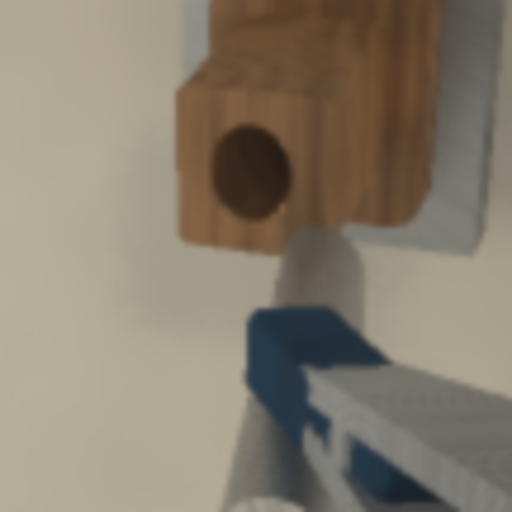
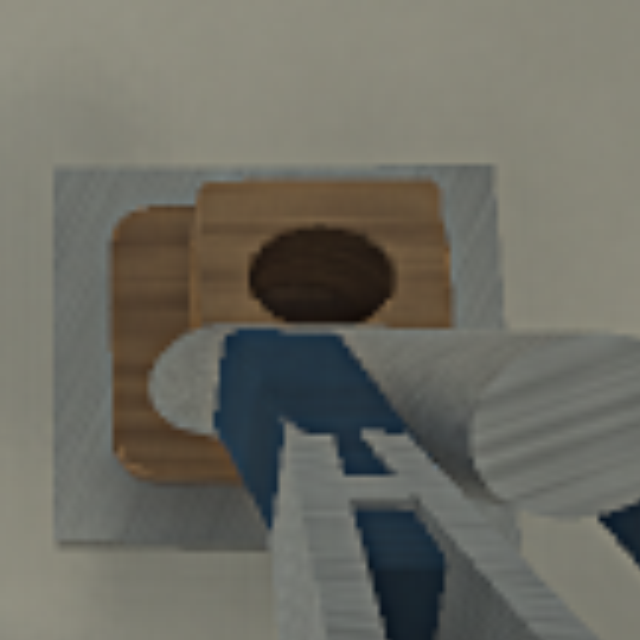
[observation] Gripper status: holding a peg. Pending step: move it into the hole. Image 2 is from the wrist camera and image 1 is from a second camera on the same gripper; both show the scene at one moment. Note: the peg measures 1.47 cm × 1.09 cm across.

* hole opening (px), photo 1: (250, 174)
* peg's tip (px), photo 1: (323, 274)
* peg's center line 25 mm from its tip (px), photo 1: (314, 334)
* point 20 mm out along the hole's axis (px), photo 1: (203, 236)
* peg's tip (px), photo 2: (218, 377)
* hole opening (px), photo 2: (321, 277)
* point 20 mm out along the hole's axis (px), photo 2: (340, 230)
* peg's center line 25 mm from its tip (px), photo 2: (288, 386)
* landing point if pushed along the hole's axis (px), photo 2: (215, 387)
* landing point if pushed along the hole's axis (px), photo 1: (334, 256)
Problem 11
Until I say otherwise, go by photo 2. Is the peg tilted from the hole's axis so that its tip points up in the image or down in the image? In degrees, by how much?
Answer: 13° up
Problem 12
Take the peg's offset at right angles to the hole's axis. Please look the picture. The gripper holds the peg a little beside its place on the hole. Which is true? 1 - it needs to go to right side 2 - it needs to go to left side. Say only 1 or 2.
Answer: 1
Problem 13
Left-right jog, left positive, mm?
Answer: -11.9 mm
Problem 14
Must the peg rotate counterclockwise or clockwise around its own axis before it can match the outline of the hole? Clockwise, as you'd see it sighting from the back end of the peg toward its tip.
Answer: clockwise
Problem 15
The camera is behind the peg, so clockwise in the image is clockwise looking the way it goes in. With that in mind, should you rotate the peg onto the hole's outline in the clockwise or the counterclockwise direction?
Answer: Rotate it in the clockwise direction.
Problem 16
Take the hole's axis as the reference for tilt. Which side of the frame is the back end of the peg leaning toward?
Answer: Right
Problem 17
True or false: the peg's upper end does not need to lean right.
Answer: true
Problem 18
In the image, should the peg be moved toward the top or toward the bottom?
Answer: Top
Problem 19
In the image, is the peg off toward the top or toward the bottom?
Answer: Bottom
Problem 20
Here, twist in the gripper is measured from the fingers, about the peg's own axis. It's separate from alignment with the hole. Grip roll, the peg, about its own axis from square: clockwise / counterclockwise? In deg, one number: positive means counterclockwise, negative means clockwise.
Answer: 20
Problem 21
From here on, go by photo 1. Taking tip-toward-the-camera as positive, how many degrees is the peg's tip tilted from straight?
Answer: -16 degrees
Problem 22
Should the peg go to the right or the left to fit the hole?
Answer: It should go to the left.
